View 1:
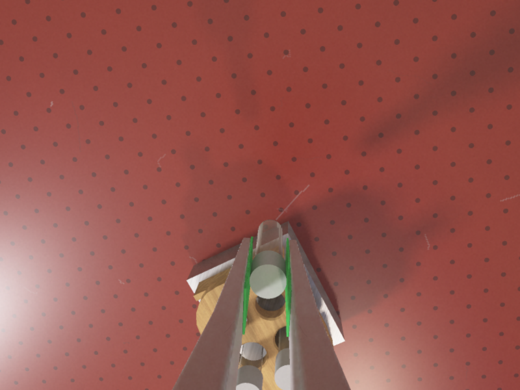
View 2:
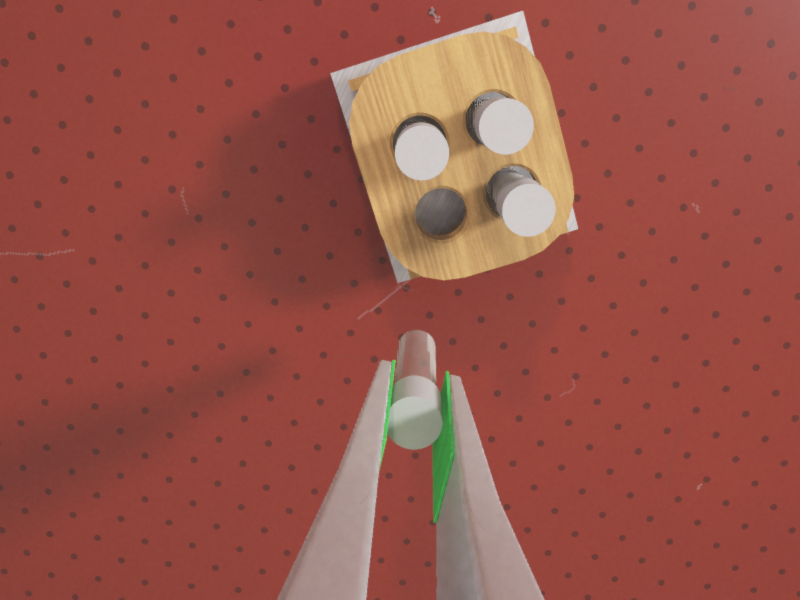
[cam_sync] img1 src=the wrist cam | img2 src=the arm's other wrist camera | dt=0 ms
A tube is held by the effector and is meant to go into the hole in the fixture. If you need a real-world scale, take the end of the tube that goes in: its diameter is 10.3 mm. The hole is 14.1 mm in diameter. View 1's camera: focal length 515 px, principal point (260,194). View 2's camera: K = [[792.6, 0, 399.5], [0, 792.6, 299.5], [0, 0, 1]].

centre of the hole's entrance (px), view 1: (270,305)
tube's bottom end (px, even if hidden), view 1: (270,230)
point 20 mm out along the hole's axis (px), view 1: (268,327)
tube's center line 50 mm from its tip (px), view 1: (268,279)
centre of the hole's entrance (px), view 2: (441,214)
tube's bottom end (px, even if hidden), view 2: (416,346)
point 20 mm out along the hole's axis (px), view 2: (444,228)
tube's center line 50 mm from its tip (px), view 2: (413,420)
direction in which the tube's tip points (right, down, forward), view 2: [0.03, -0.26, 0.96]
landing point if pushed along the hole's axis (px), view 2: (416,342)
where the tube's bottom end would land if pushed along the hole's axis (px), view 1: (270,227)
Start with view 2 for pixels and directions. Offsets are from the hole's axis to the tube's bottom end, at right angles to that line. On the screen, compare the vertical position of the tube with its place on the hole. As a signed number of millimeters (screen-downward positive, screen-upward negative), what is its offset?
+36.2 mm
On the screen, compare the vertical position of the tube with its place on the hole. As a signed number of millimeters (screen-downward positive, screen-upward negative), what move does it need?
-36.2 mm
